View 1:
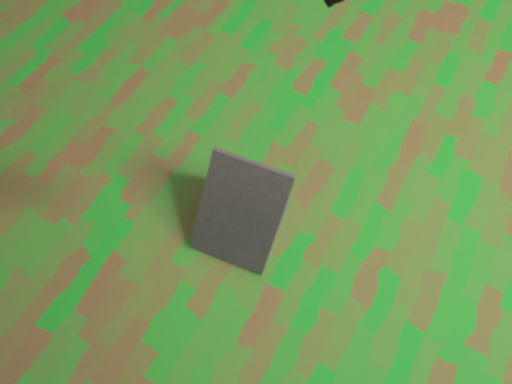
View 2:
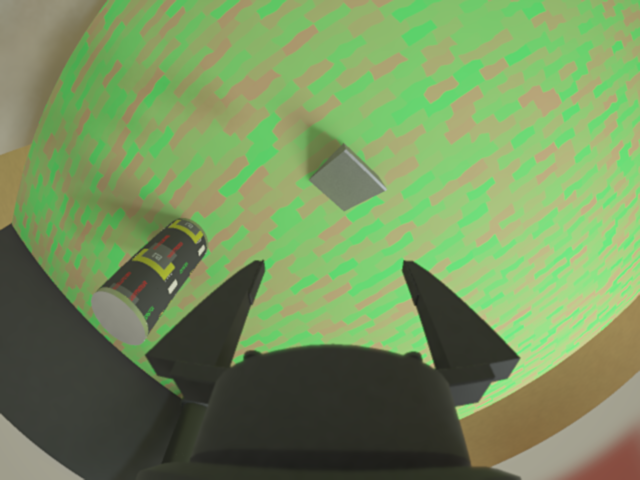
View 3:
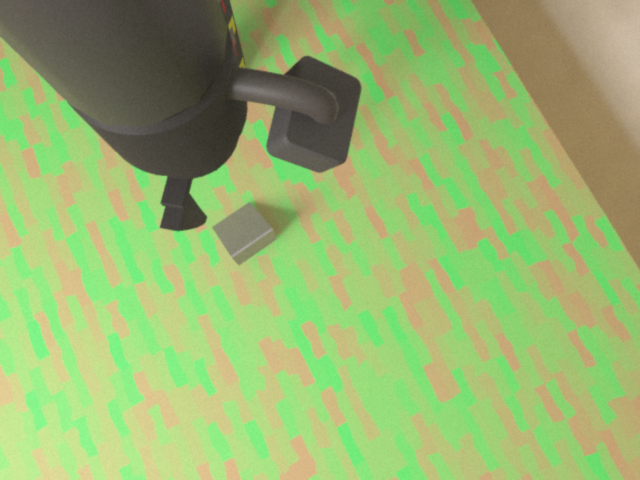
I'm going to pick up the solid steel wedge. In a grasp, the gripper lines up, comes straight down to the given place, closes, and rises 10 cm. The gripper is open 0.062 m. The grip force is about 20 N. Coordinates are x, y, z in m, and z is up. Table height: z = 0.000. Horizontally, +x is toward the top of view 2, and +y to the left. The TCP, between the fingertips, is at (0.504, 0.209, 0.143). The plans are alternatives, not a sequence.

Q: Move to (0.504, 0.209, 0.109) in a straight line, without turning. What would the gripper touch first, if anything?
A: Nothing

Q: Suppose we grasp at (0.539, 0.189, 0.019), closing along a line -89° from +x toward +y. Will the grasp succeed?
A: No.
